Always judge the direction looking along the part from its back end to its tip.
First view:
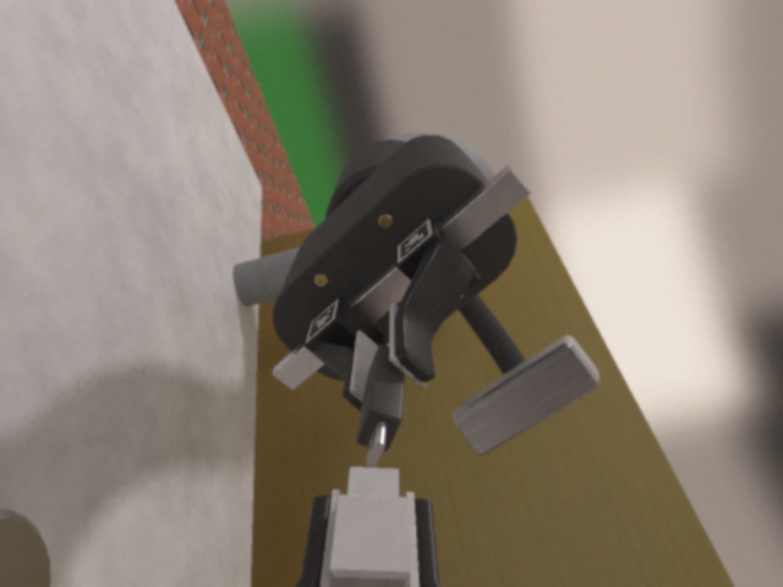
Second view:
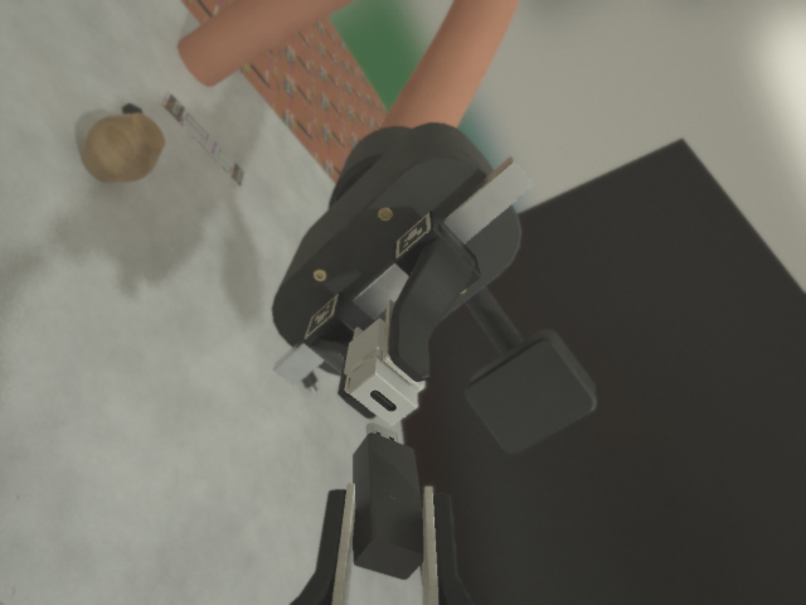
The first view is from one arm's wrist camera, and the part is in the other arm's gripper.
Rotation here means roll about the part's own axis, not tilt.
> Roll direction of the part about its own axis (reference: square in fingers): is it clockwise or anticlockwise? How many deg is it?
clockwise, 29°
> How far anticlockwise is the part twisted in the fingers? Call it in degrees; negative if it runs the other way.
-29
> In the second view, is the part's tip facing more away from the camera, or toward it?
away
